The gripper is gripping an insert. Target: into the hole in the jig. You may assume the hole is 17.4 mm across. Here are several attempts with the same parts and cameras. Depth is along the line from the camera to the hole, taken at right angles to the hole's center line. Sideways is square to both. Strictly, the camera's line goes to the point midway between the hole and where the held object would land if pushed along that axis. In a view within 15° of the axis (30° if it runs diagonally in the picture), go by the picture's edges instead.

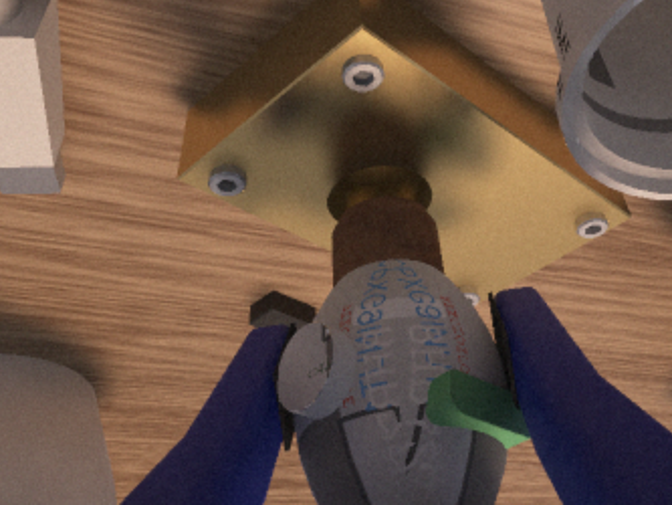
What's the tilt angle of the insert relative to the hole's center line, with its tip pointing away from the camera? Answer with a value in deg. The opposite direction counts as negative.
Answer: 0

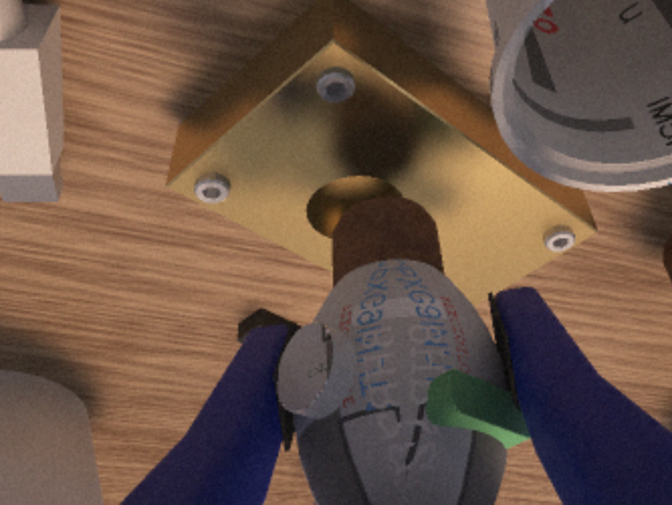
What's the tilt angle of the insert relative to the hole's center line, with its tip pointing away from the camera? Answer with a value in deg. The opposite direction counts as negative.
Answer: -4

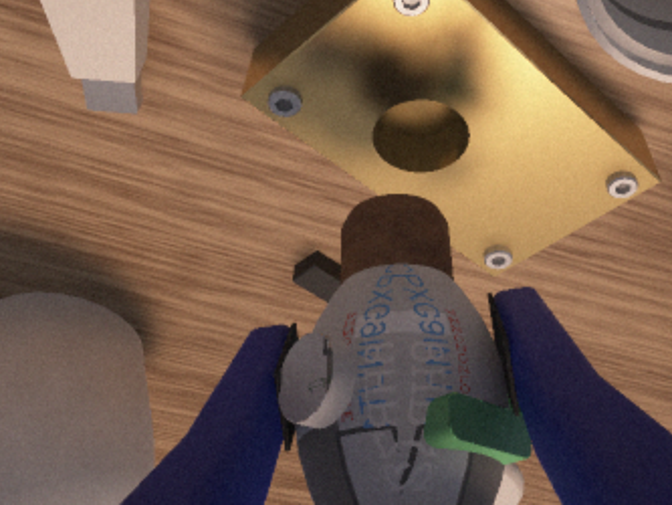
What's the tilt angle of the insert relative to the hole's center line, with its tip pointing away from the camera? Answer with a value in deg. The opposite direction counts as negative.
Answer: -12

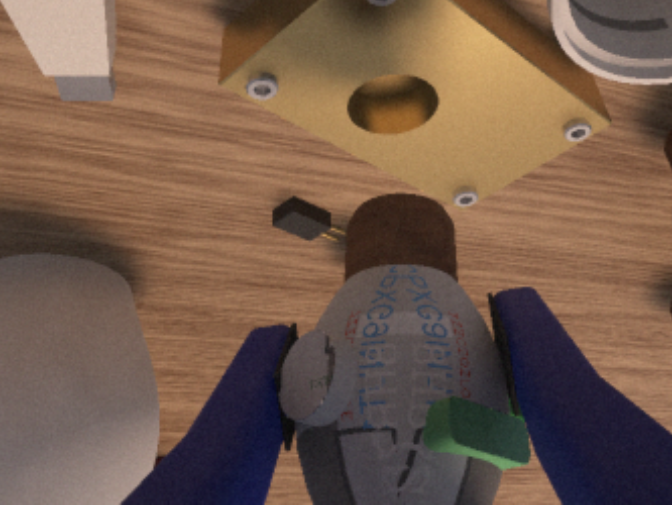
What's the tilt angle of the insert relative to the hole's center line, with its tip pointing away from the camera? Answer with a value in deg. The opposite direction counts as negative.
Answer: -3

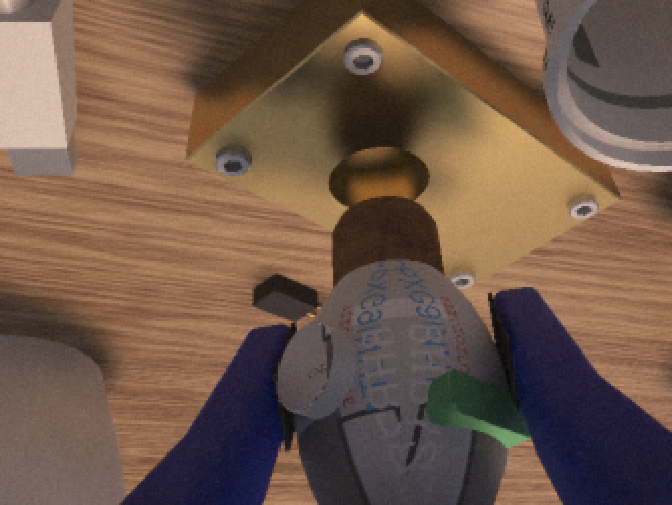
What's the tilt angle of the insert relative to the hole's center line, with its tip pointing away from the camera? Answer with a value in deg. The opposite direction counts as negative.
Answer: 0

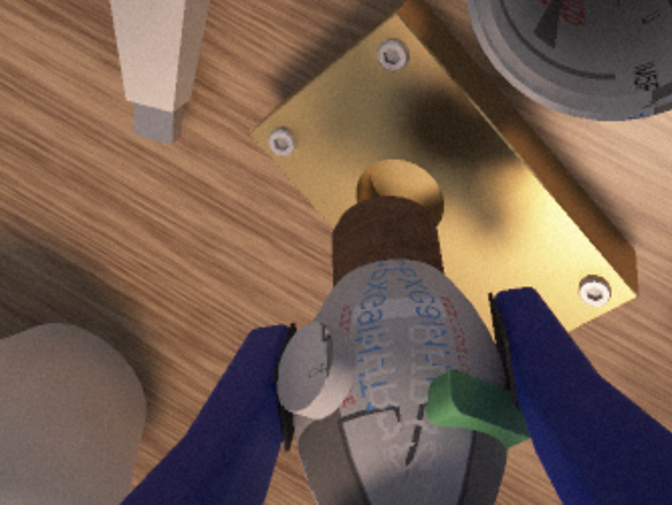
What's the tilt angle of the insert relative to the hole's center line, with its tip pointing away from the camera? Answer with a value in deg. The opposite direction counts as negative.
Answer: -14

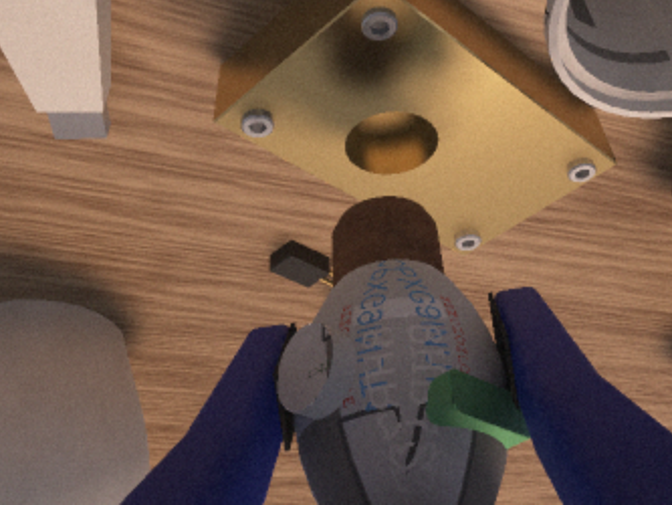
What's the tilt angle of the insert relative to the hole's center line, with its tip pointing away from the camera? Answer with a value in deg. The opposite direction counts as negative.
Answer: 0

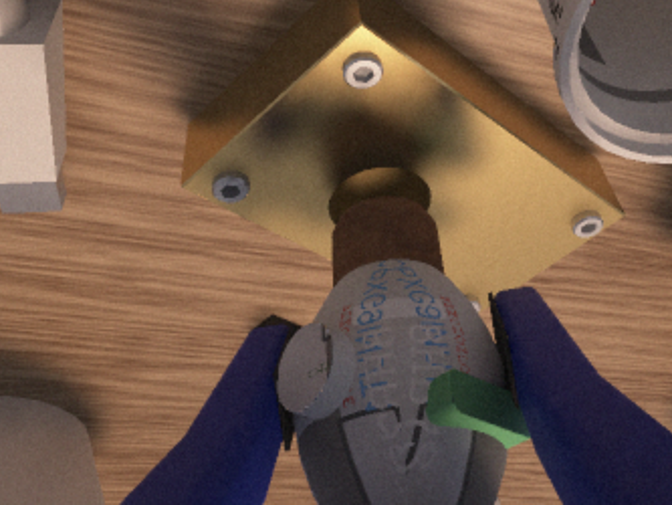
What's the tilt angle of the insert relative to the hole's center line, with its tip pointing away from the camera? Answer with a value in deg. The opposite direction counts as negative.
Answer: -4
